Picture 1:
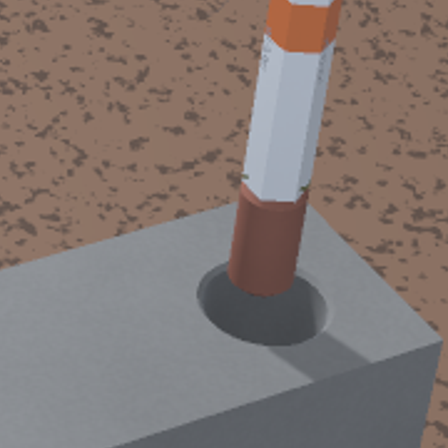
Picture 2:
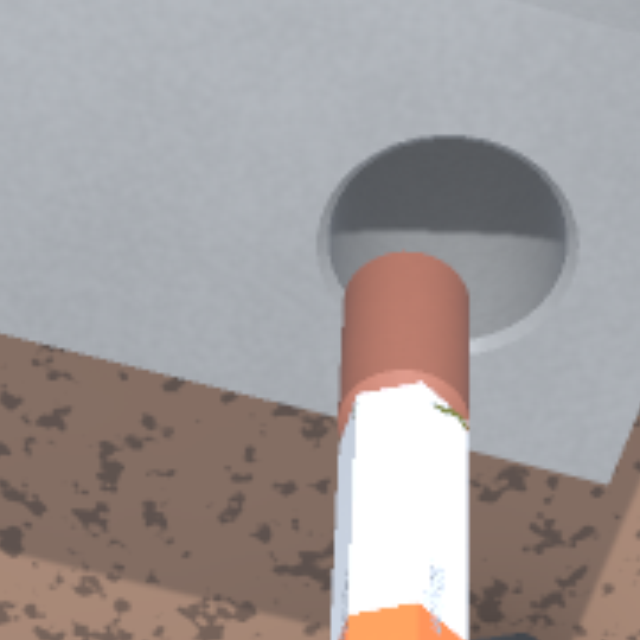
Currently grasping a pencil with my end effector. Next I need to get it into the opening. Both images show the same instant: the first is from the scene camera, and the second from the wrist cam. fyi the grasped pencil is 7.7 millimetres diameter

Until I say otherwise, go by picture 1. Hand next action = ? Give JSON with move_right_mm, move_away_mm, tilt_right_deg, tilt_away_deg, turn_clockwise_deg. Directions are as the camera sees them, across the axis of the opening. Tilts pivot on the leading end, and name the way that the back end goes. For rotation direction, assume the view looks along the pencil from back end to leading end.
{"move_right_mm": 1.1, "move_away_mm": 2.3, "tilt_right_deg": 0, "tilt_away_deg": 0, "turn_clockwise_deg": 0}
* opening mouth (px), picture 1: (265, 301)
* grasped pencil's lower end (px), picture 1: (259, 281)
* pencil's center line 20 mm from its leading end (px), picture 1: (282, 142)
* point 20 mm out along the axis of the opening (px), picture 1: (288, 165)
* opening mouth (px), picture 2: (447, 248)
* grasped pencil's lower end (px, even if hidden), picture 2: (406, 295)
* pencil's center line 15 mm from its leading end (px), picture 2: (403, 441)
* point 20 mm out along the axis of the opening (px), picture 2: (445, 439)
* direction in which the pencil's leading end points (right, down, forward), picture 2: [0.02, -0.66, 0.75]
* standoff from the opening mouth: 4.6 mm
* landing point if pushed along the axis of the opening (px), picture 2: (408, 253)
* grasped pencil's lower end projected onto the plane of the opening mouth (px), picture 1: (254, 311)
